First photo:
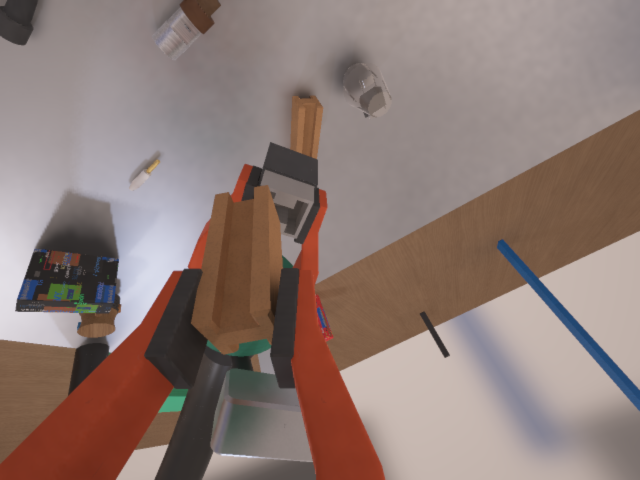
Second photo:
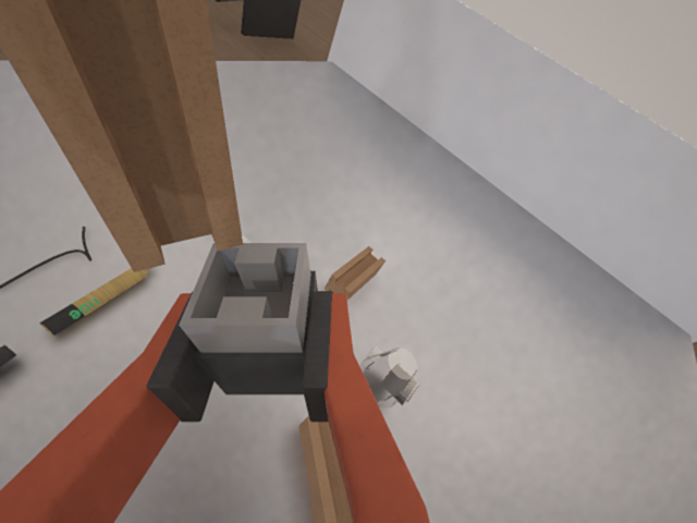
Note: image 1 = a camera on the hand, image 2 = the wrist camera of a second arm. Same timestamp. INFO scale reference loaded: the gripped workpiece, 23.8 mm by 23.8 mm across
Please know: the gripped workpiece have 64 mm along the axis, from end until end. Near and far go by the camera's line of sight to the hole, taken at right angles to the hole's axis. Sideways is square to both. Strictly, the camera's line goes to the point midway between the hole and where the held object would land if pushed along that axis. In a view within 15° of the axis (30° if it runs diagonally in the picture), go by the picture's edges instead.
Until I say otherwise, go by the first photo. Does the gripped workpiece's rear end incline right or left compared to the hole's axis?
right

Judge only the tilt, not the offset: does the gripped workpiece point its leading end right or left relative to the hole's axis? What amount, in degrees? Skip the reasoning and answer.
left, 9 degrees

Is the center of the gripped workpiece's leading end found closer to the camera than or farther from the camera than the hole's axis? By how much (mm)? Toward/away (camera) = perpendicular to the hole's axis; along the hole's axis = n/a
closer, 9 mm

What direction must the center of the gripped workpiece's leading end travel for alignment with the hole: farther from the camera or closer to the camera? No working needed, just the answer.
farther

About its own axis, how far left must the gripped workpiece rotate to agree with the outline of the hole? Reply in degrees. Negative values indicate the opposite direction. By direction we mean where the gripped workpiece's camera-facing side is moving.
-29

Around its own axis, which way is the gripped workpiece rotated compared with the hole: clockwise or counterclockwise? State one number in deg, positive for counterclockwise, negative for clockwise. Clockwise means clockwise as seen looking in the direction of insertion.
+29

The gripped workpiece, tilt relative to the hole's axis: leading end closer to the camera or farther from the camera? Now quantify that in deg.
closer, 1 degree

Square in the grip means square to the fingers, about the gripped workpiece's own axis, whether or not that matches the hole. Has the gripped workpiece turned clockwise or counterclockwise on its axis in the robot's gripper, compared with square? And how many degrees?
counterclockwise, 7 degrees

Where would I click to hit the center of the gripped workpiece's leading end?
(249, 207)

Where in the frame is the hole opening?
(280, 213)

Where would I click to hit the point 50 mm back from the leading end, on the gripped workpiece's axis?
(245, 298)

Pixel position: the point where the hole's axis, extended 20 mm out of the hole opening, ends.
(275, 239)

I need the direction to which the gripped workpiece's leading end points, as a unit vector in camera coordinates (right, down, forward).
[-0.13, -0.73, 0.67]

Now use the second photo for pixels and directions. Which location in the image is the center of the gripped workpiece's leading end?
(183, 228)

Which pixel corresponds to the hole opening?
(249, 279)

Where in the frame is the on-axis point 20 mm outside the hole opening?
(228, 223)

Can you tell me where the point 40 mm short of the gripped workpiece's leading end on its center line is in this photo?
(121, 47)

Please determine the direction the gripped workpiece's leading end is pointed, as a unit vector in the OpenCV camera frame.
[-0.15, 0.65, 0.75]

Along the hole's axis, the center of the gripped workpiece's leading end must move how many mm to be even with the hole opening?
12 mm

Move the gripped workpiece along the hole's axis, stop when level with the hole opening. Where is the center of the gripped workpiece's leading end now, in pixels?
(199, 259)

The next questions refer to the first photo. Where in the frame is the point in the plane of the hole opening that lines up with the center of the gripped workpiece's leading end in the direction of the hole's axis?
(254, 193)

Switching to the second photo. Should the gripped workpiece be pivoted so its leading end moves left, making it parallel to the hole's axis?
no

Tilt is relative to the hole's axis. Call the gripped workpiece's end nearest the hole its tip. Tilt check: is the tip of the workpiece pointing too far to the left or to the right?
left

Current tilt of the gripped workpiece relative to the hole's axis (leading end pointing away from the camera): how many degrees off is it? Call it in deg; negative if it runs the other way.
+5

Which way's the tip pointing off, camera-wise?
Away from the camera.
